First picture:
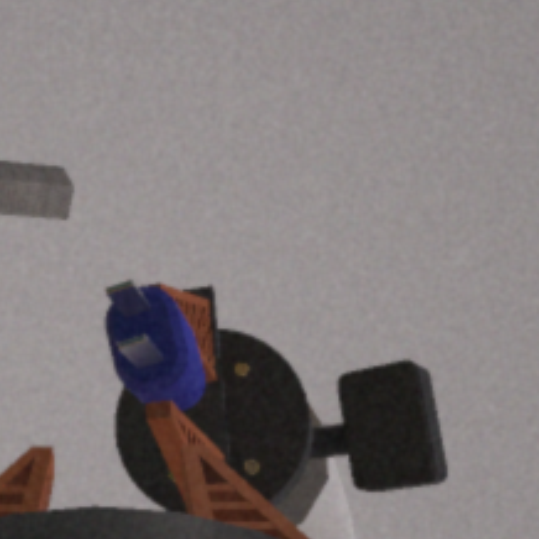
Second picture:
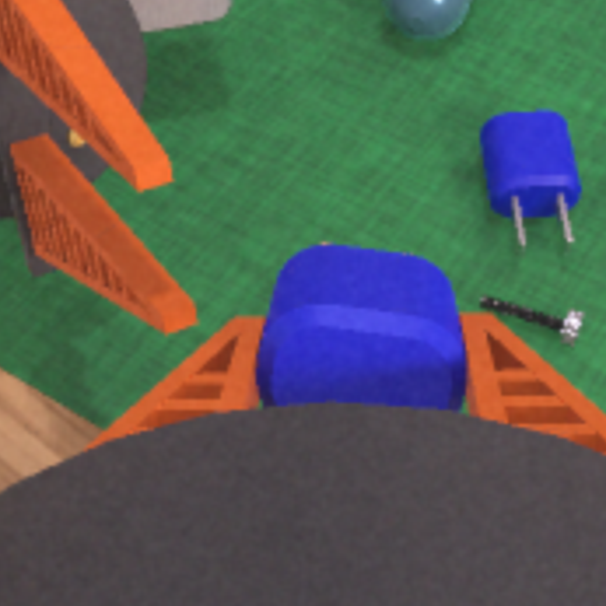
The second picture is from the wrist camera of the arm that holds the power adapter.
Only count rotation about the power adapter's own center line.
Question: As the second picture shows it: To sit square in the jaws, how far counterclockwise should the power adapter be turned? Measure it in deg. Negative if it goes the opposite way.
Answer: +9
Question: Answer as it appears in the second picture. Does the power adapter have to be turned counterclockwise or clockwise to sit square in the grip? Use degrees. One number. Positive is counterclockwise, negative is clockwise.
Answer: +9
